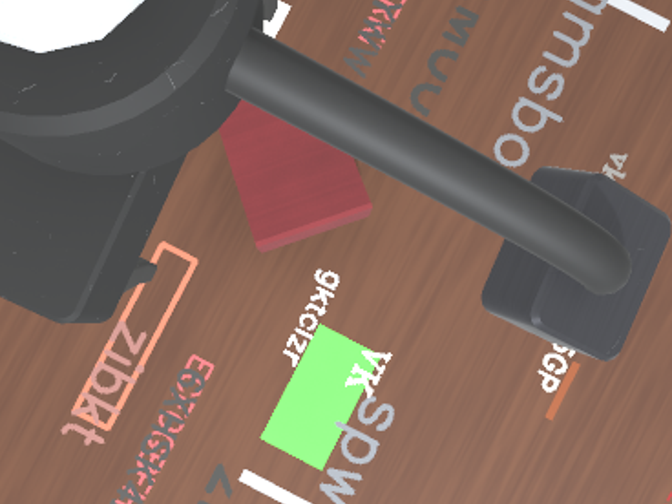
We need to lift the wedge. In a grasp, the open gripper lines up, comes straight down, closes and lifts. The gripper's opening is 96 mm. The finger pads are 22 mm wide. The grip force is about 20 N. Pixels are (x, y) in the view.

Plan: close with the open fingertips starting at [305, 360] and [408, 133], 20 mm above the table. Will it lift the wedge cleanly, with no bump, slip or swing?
No
